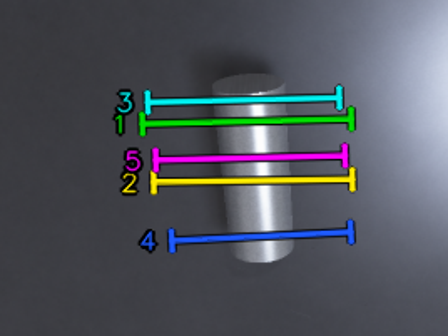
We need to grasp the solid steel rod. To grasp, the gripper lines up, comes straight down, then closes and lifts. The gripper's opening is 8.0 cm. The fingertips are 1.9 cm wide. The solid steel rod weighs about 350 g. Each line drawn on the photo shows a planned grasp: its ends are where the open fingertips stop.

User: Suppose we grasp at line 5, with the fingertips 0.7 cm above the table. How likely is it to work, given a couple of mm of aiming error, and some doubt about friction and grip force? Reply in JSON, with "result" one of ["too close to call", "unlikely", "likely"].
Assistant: {"result": "likely"}
